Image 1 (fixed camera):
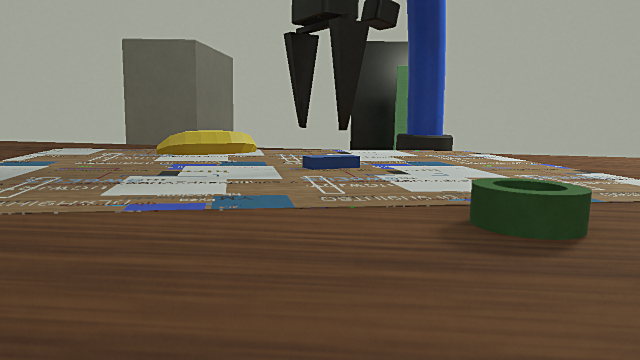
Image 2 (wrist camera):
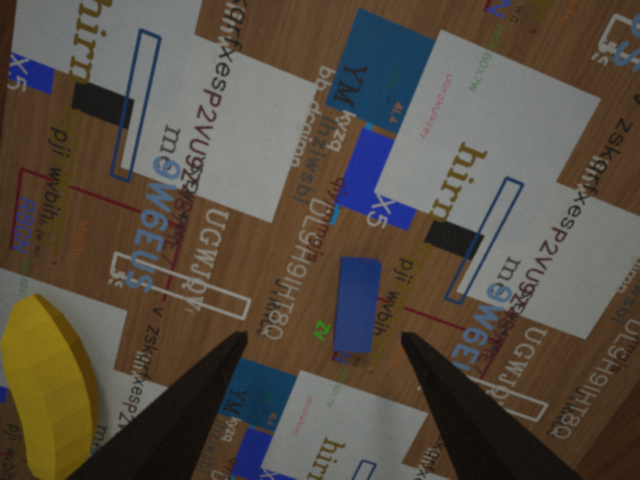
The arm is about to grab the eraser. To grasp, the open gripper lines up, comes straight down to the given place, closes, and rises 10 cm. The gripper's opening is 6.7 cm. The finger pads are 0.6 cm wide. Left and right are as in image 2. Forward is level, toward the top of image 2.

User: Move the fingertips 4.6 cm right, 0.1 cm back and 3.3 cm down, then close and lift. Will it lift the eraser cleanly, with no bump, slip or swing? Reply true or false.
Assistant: false

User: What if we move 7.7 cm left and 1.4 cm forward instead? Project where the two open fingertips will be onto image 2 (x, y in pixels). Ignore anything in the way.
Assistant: [69, 306] and [223, 307]

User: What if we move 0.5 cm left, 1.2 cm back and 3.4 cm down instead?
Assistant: [257, 322] and [373, 322]

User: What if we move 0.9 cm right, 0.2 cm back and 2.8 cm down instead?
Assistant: [279, 310] and [402, 310]

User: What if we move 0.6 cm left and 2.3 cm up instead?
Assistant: [211, 373] and [404, 374]

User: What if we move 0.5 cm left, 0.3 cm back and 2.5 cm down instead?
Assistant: [252, 315] and [377, 316]

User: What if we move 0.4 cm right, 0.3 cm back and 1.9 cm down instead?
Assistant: [267, 320] and [397, 321]
